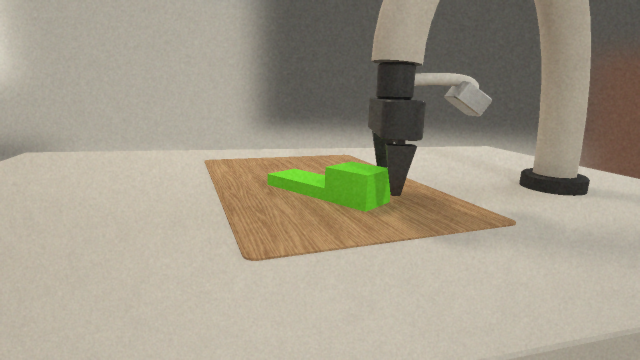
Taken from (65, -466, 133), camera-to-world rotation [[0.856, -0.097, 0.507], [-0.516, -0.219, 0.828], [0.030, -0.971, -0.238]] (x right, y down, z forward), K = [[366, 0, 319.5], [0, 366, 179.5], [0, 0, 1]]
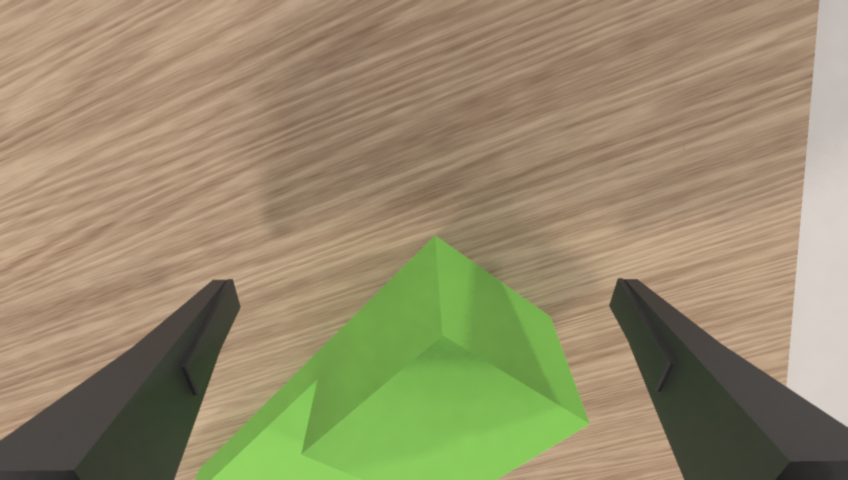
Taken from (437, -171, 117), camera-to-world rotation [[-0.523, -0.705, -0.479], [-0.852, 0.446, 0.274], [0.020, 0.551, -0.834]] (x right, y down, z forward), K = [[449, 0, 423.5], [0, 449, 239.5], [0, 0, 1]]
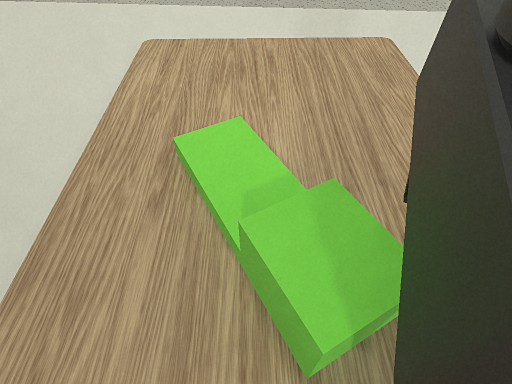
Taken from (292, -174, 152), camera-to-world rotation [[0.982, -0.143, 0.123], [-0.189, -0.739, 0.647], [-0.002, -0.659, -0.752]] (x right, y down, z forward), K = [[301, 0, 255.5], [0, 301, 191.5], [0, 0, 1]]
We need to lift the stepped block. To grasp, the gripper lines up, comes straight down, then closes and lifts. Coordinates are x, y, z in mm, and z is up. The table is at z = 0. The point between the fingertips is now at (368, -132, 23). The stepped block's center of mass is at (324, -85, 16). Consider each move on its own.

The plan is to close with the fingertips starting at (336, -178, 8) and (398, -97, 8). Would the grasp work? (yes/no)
no

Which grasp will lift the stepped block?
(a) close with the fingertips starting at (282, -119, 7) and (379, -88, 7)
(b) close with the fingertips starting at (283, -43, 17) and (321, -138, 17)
(a)

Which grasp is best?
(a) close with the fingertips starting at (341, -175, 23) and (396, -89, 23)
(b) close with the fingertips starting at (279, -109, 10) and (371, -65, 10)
(b)

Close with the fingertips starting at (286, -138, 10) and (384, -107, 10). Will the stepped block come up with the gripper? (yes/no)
yes

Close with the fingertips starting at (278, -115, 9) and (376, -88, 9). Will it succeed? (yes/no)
yes

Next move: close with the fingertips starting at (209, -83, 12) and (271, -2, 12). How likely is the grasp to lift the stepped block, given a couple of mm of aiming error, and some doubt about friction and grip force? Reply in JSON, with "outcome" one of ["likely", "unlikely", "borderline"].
{"outcome": "unlikely"}
